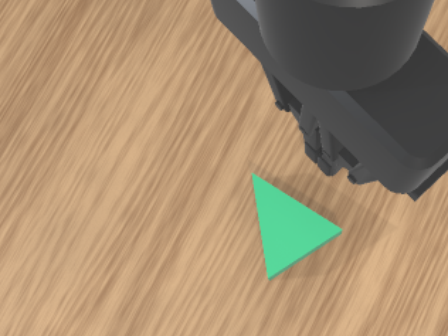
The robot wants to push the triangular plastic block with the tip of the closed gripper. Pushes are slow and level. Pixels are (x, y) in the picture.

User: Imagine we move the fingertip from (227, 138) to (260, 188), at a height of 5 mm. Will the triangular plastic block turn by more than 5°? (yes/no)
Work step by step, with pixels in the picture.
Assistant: In the picture, it goes mostly down.
The center of mass is at (287, 228).
The push's line passes through the center of mass.
Pushing down, through the center of mass, slides it with almost no turn.
Answer: no
